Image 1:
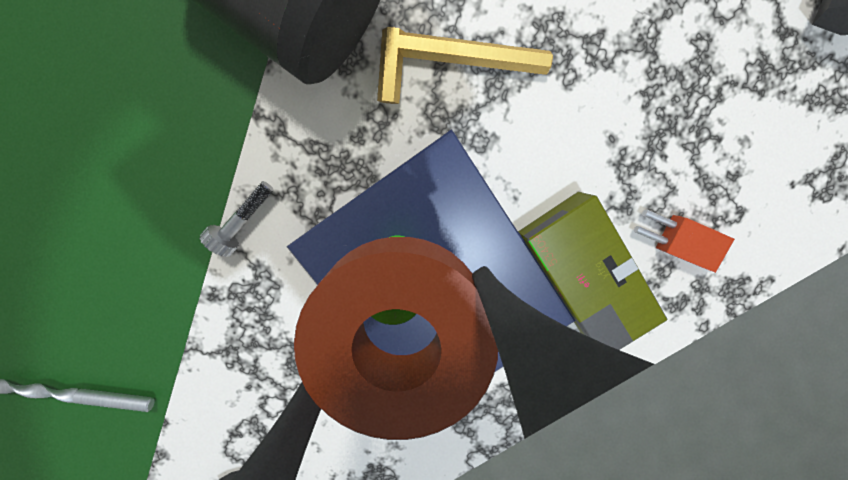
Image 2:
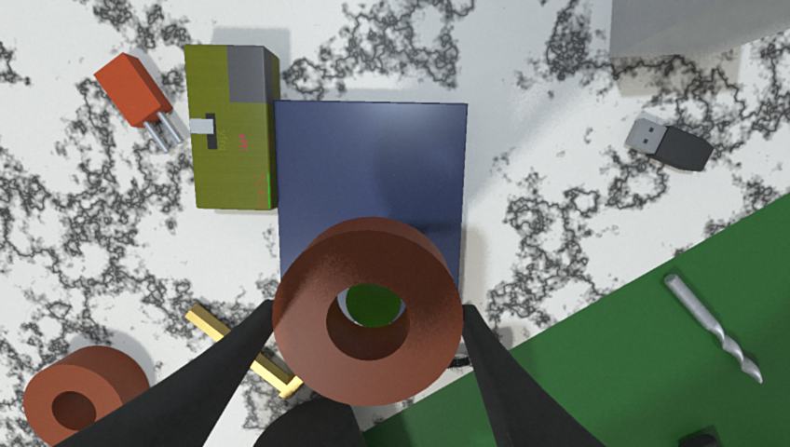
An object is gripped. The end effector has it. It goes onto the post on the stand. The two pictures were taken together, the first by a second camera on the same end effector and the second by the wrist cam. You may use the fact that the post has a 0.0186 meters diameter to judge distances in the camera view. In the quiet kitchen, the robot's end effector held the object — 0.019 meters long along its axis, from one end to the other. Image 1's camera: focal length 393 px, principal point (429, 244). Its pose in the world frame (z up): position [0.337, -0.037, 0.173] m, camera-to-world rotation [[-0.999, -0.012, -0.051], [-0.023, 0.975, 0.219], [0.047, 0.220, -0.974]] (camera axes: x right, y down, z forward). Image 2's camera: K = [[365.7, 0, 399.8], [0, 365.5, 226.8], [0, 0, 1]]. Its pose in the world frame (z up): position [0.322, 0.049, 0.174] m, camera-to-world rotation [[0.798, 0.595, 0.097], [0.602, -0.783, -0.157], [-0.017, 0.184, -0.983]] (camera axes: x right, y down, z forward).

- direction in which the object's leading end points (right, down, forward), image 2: [-0.01, -0.21, 0.98]
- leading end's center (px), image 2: (372, 295)
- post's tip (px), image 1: (392, 296)
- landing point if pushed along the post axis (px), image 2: (374, 286)
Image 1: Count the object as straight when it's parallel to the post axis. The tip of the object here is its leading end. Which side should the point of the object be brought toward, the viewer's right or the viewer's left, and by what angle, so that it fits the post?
The viewer's left, 2°
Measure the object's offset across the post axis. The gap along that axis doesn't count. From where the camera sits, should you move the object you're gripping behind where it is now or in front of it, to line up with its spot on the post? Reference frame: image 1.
In front
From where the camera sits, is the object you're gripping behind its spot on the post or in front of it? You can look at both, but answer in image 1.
Behind
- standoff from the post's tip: 8 mm
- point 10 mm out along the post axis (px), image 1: (391, 309)
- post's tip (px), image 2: (373, 301)
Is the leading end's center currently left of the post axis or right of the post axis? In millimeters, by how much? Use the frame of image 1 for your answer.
3 mm right
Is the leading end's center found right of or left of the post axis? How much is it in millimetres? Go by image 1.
3 mm right
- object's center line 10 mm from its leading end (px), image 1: (398, 335)
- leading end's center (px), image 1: (401, 320)
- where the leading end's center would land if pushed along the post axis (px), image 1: (401, 310)
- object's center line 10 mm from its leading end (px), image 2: (370, 309)
